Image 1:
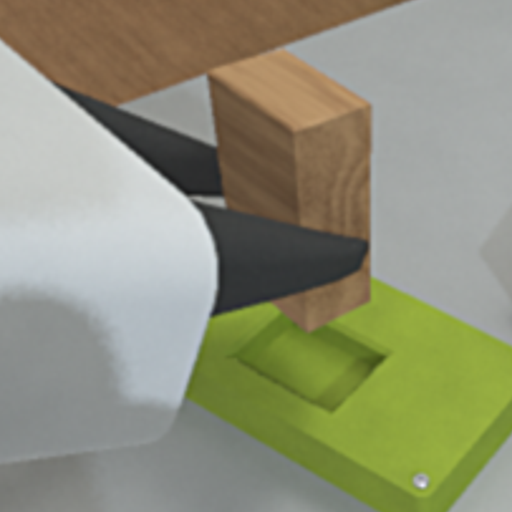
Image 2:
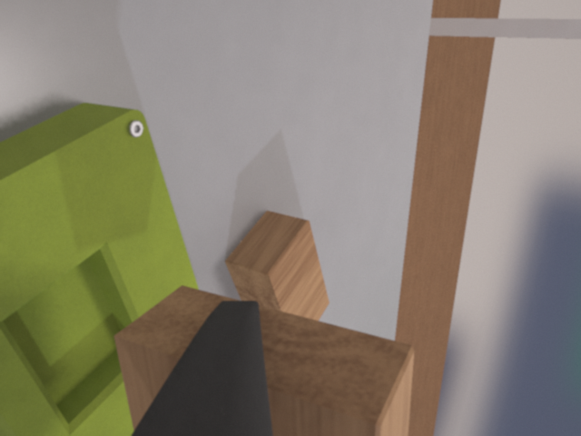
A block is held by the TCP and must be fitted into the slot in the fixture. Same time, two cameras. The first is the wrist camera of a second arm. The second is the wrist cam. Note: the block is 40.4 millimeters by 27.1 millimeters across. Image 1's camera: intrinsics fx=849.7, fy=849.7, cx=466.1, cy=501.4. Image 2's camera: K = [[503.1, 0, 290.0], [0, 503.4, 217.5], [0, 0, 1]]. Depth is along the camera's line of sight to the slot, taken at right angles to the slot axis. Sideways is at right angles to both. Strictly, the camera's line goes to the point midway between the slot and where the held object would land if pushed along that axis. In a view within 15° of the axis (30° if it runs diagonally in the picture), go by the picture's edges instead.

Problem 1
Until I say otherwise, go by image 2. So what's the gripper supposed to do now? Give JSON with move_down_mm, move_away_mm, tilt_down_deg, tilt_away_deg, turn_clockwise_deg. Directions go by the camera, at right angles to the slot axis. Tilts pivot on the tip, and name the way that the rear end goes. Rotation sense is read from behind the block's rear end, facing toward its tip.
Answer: {"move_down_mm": 2.0, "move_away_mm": -0.9, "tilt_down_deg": 5, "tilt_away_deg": -2, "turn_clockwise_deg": -12}
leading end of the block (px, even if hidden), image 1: (302, 289)
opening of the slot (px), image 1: (308, 352)
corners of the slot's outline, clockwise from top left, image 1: (229, 352), (289, 301), (386, 352), (329, 408)
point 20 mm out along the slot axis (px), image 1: (301, 312)
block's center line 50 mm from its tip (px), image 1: (293, 153)
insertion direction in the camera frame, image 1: [-0.04, 0.56, 0.83]
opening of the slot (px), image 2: (88, 339)
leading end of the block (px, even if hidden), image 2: (158, 366)
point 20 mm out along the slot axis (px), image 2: (131, 361)
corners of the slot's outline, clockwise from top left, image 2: (6, 323), (104, 250), (147, 351), (72, 427)
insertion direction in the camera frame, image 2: [-0.84, -0.20, 0.50]
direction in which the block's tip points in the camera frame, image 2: [-0.89, -0.15, 0.43]
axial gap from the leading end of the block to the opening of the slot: 29.3 mm
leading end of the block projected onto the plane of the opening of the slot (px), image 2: (93, 334)
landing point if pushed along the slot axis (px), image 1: (312, 349)
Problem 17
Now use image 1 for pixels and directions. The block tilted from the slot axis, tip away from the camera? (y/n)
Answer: no
